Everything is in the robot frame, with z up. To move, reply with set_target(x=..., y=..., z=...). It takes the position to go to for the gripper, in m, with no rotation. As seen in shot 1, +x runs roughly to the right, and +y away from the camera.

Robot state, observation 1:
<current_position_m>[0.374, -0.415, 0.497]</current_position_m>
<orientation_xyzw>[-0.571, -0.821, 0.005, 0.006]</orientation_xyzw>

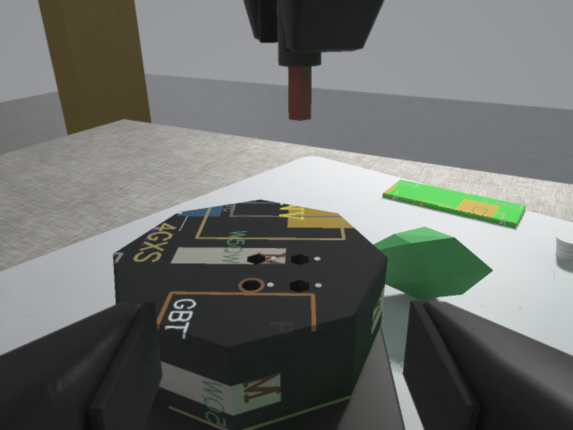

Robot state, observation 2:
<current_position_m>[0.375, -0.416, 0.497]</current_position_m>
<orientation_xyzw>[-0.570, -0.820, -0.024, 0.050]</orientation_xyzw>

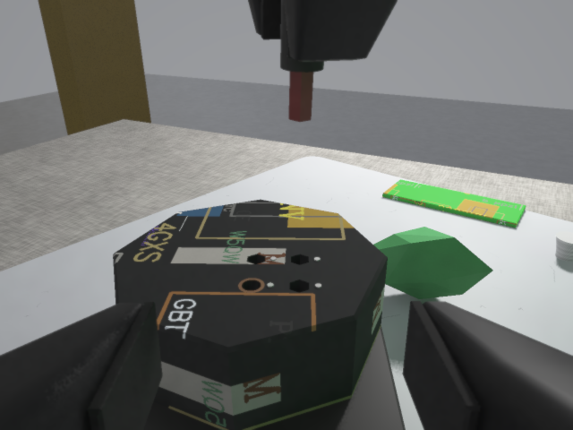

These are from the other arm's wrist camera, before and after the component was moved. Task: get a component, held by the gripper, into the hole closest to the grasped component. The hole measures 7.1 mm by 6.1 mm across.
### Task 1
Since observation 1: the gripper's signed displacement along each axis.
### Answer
[0.001, -0.001, 0.000]
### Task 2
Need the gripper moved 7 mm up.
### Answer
set_target(x=0.375, y=-0.416, z=0.504)
